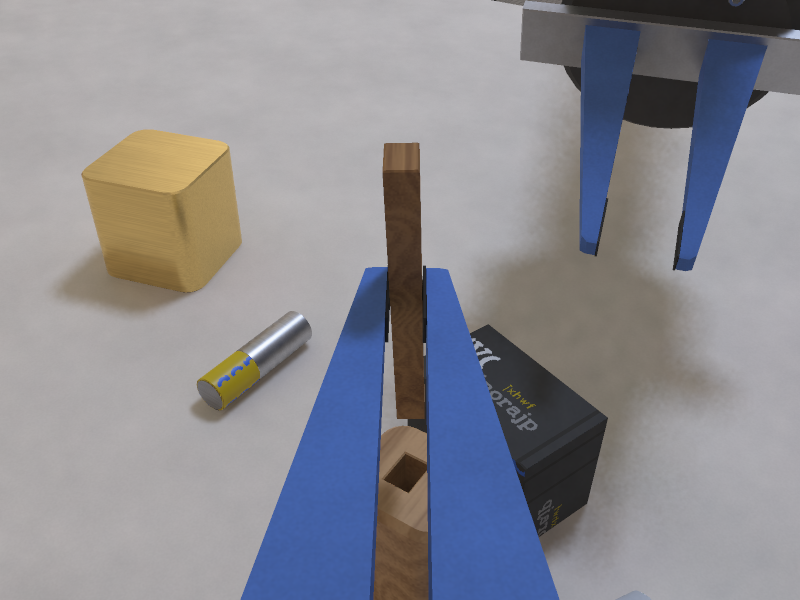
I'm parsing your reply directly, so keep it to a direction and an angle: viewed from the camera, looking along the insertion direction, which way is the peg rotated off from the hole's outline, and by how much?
counterclockwise 32°
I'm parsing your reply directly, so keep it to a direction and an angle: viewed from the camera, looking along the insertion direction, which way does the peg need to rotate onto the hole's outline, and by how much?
clockwise 32°
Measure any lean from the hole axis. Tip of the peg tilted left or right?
Right
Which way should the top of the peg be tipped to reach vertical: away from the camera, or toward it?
away
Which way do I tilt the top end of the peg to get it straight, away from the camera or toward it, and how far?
Away from the camera, 6 degrees
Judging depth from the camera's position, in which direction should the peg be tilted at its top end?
Away from the camera's position
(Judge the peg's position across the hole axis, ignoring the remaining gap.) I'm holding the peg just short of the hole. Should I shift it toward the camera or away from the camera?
I should shift it toward the camera.
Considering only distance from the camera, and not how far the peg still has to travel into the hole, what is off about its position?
It is too far from the camera
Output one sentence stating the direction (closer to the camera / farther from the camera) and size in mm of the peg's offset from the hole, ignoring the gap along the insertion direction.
The peg is 2.1 mm farther from the camera.
